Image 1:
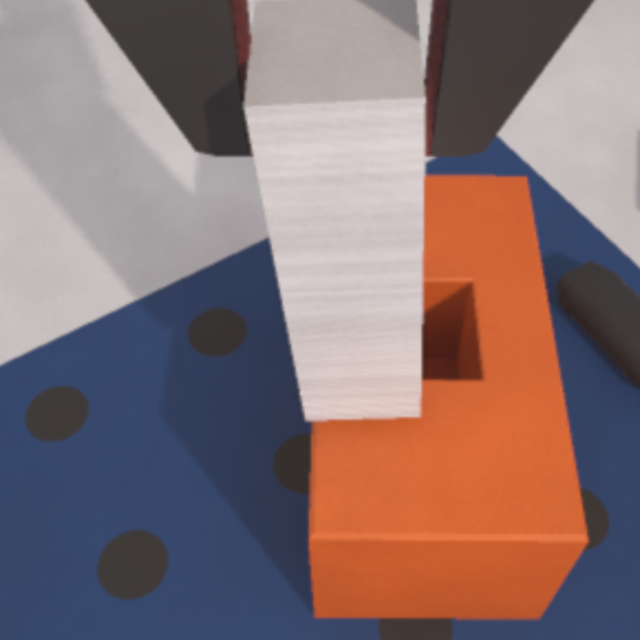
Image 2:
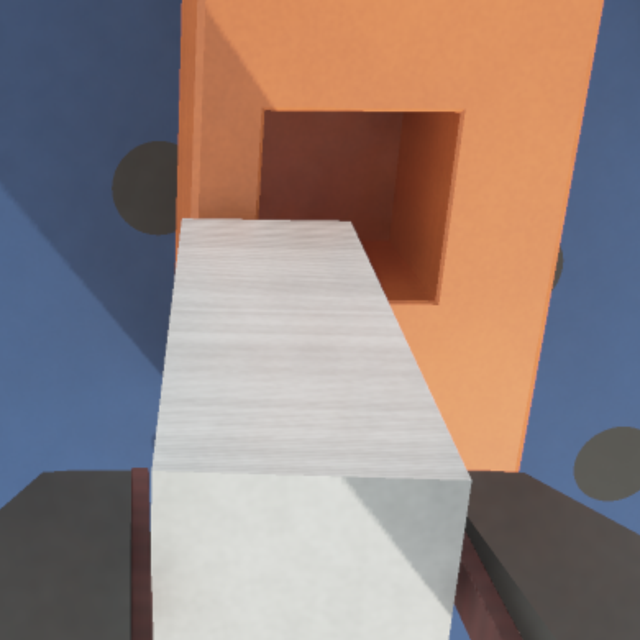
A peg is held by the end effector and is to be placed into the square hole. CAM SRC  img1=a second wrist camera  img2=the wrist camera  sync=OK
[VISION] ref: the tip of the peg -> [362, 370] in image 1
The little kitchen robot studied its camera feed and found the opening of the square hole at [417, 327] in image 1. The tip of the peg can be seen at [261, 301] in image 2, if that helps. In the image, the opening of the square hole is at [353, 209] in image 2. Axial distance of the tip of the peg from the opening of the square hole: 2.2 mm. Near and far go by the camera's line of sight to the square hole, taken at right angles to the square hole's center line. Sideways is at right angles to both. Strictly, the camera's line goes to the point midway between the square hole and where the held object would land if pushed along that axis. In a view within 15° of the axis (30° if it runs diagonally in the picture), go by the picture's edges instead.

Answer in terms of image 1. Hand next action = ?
Tilt the peg's tail end 4° right, pivoting on its tip. Move the peg 10.2 mm right and 12.7 mm away from the camera. Then push it straight in.

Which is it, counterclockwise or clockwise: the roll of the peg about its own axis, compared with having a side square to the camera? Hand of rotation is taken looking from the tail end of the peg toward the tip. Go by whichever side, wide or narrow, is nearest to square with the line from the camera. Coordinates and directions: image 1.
clockwise
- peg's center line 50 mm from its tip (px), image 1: [346, 189]
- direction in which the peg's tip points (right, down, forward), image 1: [0.07, 0.61, 0.79]
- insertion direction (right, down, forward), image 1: [0.00, 0.60, 0.80]
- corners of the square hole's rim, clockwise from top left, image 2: [264, 110], [461, 112], [436, 301], [253, 300]
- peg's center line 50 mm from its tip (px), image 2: [281, 460]
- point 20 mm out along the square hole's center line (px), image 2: [384, 252]
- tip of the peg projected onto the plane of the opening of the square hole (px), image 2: [259, 295]
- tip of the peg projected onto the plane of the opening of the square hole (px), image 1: [361, 375]
